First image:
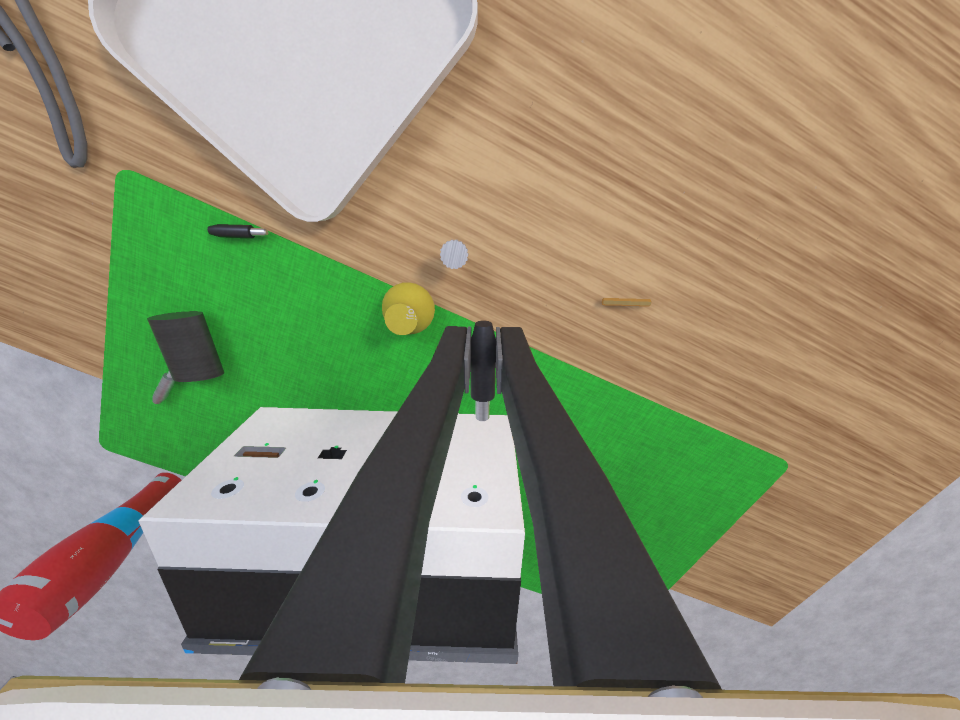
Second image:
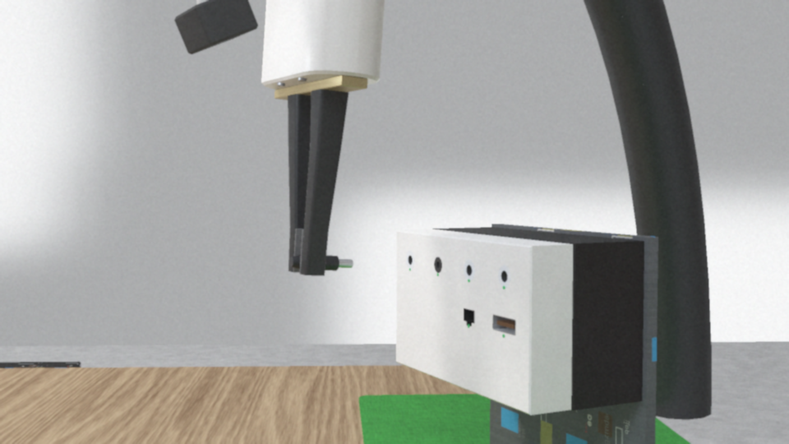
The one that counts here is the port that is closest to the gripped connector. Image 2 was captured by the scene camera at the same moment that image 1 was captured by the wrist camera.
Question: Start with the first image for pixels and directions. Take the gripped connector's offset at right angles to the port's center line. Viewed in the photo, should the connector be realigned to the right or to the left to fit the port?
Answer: Left

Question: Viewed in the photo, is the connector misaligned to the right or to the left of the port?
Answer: Right

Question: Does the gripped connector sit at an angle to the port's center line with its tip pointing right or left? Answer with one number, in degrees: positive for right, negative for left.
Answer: 1

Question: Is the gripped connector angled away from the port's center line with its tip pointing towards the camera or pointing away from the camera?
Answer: away

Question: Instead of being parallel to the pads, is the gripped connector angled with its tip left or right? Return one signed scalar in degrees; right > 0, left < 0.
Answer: 0
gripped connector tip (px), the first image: (482, 418)
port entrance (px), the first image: (474, 496)
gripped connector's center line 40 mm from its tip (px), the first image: (483, 325)
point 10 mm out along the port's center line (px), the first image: (475, 478)
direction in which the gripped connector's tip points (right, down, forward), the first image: [-0.01, 0.89, 0.46]
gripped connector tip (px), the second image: (352, 263)
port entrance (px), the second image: (410, 260)
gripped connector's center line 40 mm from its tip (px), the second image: (292, 261)
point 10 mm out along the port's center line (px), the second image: (396, 260)
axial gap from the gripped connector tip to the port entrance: 39 mm
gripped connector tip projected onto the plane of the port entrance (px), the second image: (408, 261)
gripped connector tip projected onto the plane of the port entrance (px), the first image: (479, 495)

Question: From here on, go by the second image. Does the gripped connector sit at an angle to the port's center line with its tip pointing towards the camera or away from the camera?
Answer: away

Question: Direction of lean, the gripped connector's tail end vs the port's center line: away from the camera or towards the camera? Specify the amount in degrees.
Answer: towards, 2 degrees
